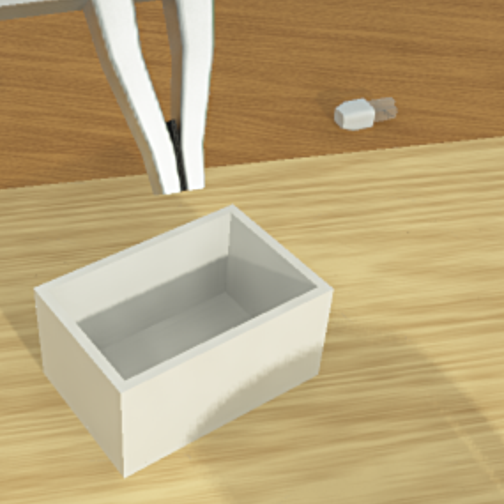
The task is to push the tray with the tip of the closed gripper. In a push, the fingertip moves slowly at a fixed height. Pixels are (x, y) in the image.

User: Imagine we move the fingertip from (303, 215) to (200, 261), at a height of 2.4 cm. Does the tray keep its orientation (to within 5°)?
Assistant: No
